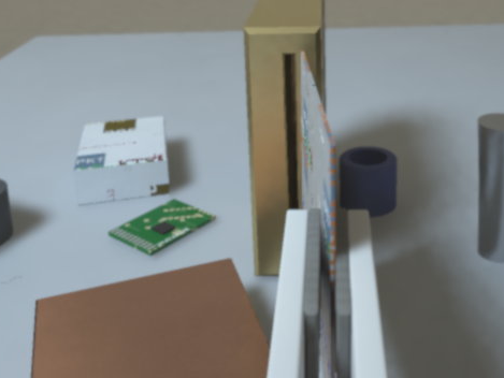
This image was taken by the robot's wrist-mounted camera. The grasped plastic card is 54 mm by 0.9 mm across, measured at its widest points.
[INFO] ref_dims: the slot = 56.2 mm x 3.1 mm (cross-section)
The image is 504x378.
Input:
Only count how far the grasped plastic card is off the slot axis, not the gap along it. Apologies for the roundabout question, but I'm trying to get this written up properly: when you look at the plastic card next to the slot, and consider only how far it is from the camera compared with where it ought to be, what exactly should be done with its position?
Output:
Move it farther from the camera
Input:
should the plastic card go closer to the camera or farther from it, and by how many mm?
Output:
farther from the camera, 4 mm
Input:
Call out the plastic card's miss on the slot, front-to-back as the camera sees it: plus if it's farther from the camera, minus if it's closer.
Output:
-4 mm
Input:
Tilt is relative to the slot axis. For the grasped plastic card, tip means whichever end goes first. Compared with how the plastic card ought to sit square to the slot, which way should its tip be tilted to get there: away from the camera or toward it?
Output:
Toward it
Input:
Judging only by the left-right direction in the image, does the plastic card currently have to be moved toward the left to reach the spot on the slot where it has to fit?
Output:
Yes
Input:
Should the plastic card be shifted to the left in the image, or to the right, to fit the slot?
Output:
It should be shifted to the left.
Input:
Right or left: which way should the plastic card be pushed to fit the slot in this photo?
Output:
It should be pushed to the left.
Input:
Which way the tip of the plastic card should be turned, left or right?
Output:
It should be turned to the right.
